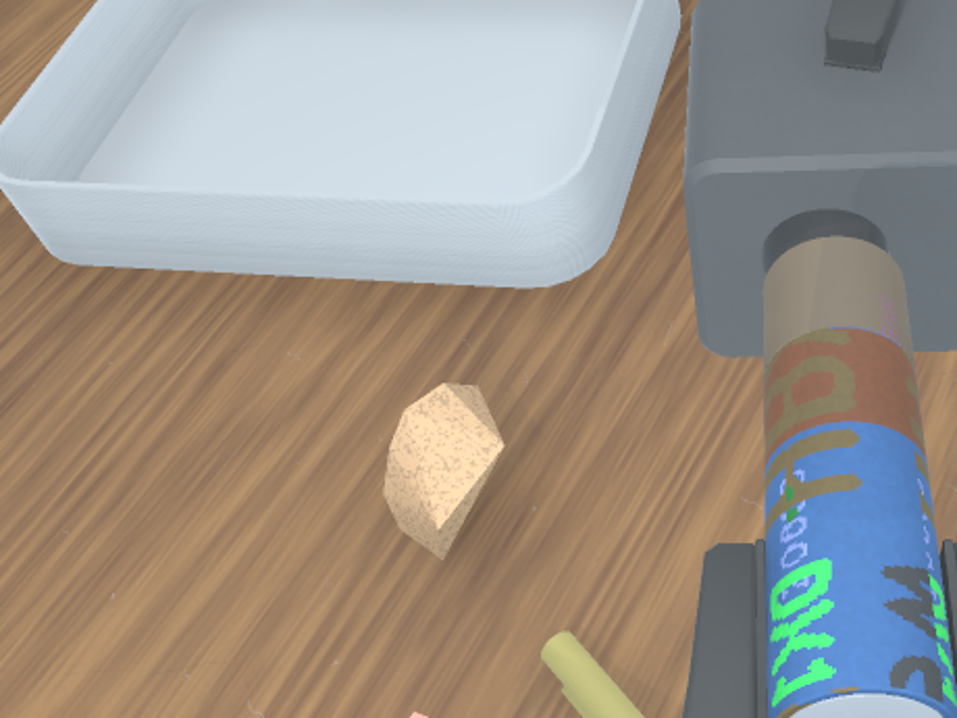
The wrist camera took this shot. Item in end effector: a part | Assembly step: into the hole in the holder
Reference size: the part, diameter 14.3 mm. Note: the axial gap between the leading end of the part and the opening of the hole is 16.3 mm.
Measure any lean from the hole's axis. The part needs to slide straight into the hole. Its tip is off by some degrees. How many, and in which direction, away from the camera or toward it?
4.0 degrees, away from the camera.
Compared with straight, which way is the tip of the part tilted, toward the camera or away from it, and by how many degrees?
Away from the camera, 4.0°
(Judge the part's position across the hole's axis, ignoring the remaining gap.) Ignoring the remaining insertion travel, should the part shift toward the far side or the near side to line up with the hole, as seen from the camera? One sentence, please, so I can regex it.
It should shift toward the far side.
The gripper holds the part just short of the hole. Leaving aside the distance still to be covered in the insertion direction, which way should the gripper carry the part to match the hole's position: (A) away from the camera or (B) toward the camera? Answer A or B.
A
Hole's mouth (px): [825, 256]
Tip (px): [833, 288]
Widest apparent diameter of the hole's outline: 127 px
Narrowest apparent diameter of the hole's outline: 91 px
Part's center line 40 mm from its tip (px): [856, 626]
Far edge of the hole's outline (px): [827, 300]
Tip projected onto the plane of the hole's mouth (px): [826, 182]
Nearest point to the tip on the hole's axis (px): [831, 362]
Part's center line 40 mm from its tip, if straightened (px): [855, 644]
